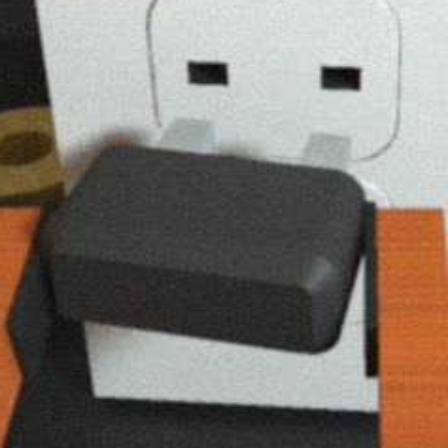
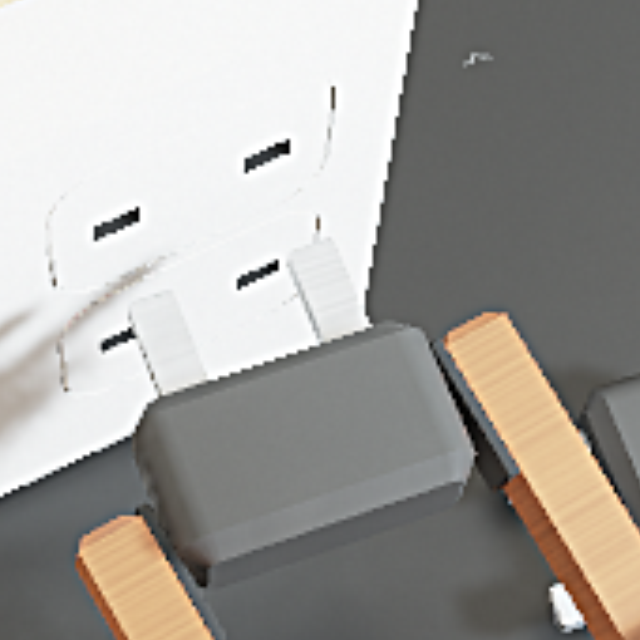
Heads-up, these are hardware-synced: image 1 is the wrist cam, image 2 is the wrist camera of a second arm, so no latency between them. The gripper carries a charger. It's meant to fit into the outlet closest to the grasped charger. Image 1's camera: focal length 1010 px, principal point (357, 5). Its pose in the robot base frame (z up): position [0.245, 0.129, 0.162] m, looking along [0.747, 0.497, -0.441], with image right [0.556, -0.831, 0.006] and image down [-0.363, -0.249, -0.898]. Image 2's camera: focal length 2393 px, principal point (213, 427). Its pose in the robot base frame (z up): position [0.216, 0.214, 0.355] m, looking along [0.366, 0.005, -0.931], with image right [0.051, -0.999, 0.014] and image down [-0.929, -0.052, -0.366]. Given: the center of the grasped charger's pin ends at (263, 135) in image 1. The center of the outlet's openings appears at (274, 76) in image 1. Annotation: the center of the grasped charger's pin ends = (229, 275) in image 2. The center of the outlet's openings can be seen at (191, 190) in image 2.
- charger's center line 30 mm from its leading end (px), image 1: (201, 261)
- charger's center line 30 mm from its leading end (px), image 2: (312, 479)
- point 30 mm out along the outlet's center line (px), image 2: (301, 380)
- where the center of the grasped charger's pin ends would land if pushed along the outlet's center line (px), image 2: (189, 205)
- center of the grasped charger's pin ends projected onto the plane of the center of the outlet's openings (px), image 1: (273, 98)
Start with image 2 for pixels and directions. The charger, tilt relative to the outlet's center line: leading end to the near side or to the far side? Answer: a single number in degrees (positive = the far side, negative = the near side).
2
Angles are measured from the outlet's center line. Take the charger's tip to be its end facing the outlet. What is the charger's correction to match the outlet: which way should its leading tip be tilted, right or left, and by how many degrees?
Left, 7 degrees
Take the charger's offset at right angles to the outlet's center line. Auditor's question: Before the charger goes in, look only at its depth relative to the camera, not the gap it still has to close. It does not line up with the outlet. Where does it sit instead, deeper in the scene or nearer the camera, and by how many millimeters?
Deeper in the scene, 4 mm
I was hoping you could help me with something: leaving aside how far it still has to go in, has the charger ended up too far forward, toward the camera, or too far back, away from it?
back
